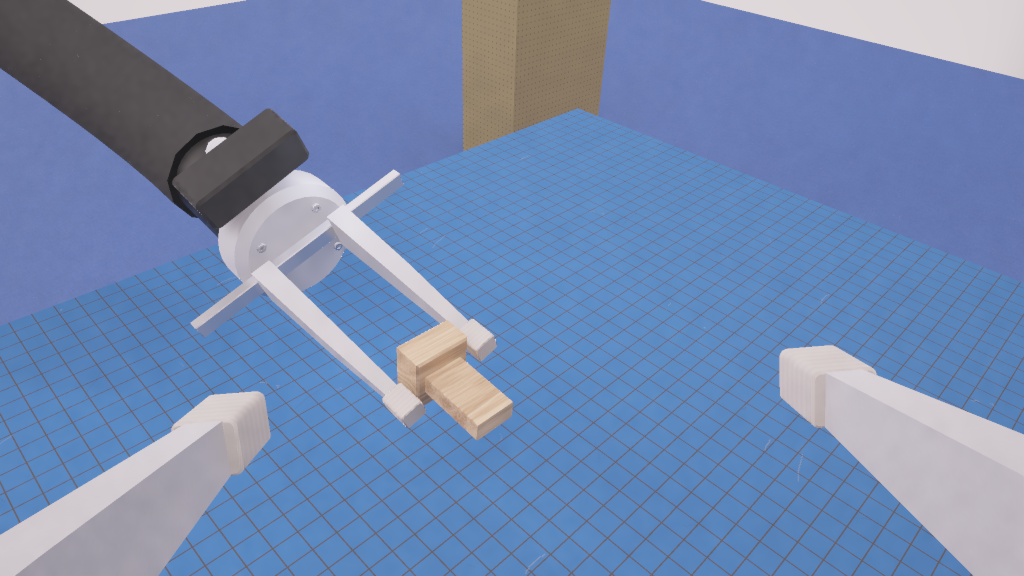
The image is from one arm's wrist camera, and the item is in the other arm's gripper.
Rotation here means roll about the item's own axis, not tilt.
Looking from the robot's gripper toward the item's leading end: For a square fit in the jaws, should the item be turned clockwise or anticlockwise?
clockwise
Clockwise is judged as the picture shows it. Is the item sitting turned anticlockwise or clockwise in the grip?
clockwise
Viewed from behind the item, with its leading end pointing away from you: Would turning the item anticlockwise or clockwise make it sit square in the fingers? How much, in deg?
20 deg clockwise
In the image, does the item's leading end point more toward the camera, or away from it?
toward
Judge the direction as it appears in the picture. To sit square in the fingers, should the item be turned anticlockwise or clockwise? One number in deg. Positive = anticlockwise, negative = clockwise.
20
